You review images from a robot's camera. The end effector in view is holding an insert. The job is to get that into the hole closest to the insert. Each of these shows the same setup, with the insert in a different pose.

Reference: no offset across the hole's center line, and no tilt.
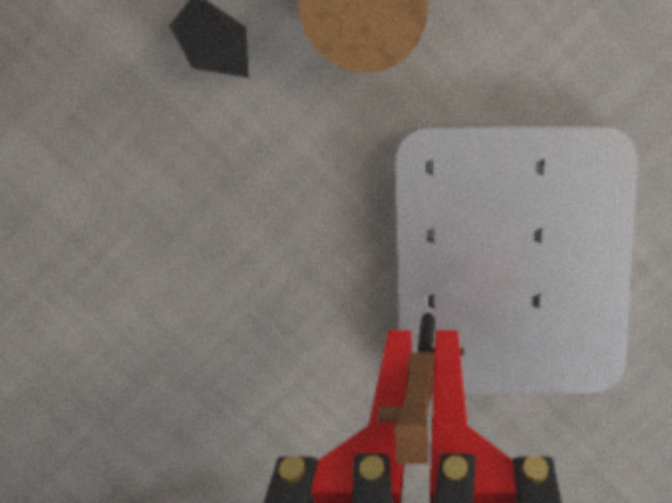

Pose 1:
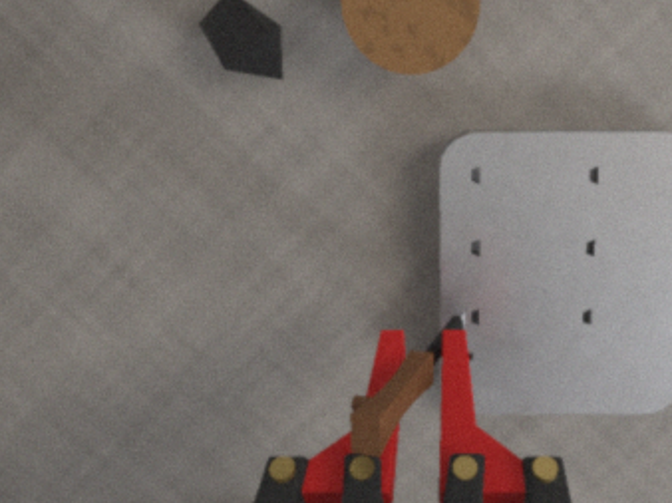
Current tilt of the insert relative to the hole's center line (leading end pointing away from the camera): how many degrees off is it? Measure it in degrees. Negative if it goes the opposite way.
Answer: 2.3
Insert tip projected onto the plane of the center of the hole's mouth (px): (462, 317)
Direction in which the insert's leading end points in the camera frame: [0.28, -0.18, 0.94]
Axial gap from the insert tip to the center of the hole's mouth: 1.1 mm

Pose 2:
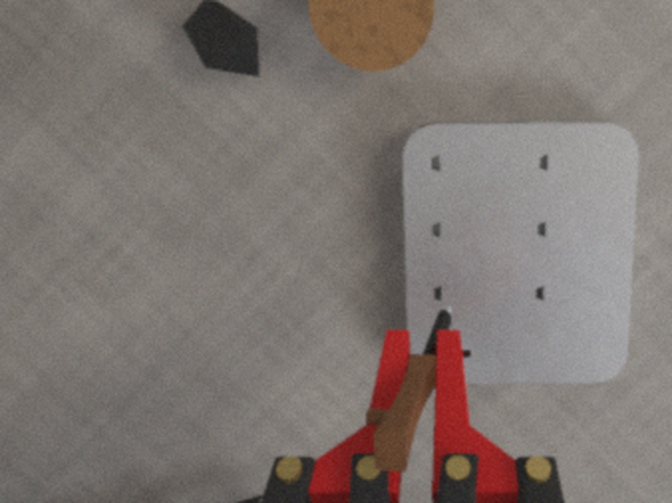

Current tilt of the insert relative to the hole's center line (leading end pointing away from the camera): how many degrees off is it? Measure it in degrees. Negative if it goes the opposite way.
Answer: -3.5
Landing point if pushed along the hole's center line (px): (448, 291)
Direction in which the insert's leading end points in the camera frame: [0.15, -0.26, 0.95]
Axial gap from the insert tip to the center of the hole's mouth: 16.3 mm

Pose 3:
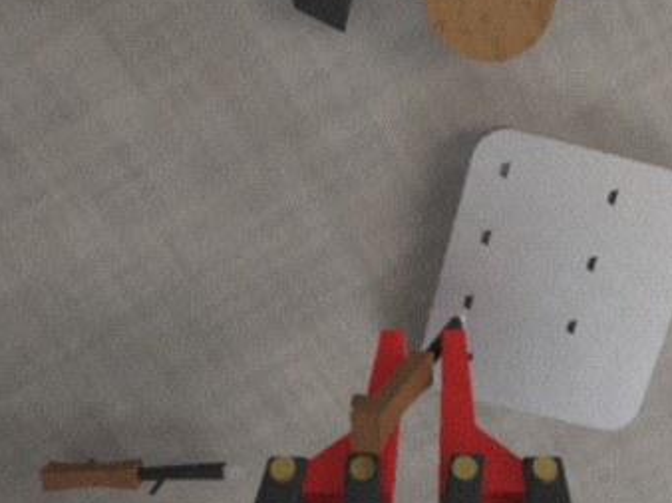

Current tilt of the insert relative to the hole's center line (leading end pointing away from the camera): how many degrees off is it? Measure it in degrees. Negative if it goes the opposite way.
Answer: 3.1
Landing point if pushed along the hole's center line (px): (461, 308)
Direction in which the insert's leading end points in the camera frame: [0.28, -0.17, 0.94]
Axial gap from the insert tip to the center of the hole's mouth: 8.6 mm

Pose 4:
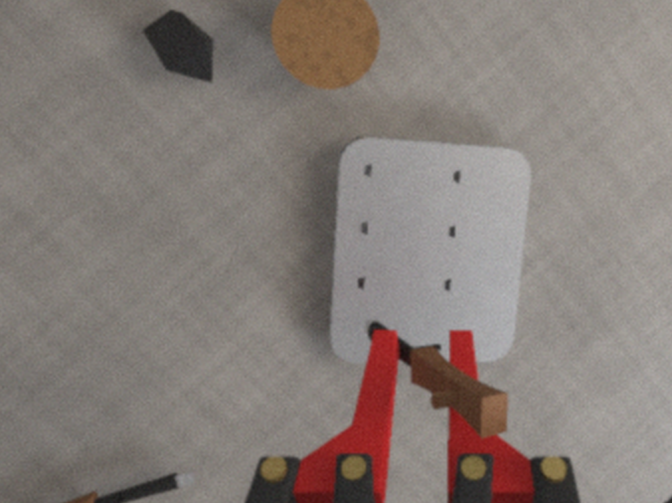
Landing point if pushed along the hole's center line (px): (357, 277)
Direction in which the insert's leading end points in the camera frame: [-0.51, -0.11, 0.85]
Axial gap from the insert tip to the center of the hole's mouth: 49.8 mm

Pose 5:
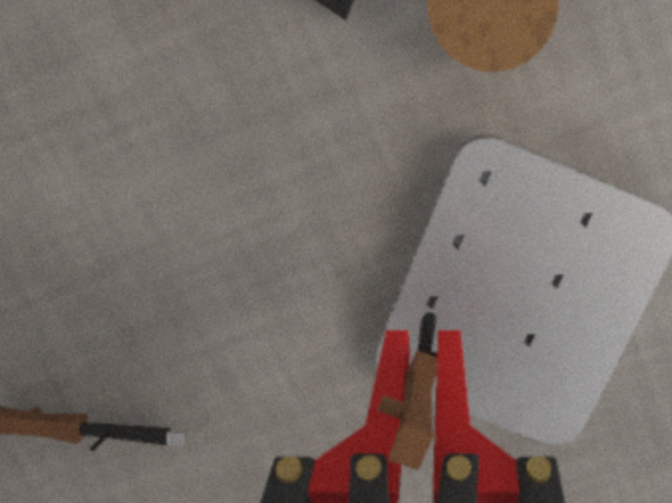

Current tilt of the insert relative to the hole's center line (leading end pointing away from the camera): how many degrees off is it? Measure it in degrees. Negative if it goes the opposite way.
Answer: -0.3
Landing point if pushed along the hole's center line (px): (431, 301)
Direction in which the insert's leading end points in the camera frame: [0.00, -0.23, 0.97]
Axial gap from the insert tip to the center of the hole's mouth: 9.5 mm

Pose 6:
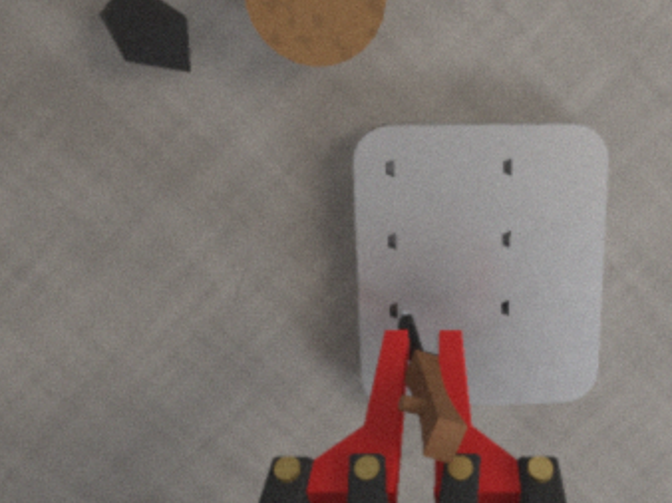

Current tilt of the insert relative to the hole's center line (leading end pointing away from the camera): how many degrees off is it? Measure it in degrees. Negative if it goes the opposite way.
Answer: 1.1
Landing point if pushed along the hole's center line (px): (403, 315)
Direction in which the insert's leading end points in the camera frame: [-0.21, -0.20, 0.96]
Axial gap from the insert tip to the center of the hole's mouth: 0.9 mm

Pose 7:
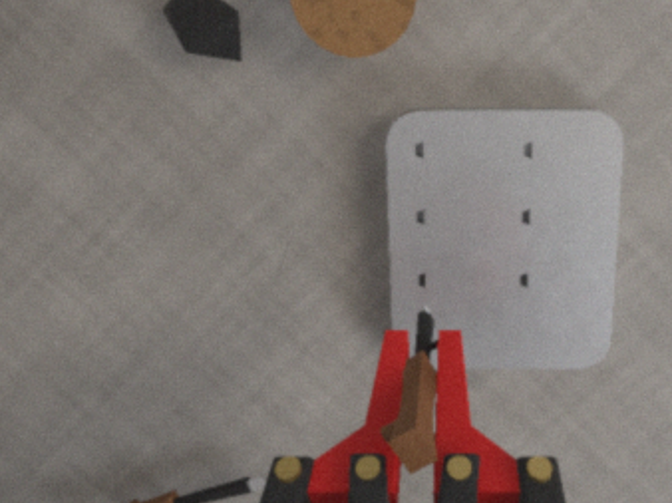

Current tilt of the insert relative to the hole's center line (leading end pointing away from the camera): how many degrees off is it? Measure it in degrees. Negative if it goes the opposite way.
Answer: 0.1
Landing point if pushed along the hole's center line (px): (429, 289)
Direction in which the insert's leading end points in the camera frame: [-0.01, -0.25, 0.97]
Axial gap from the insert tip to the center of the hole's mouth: 17.5 mm
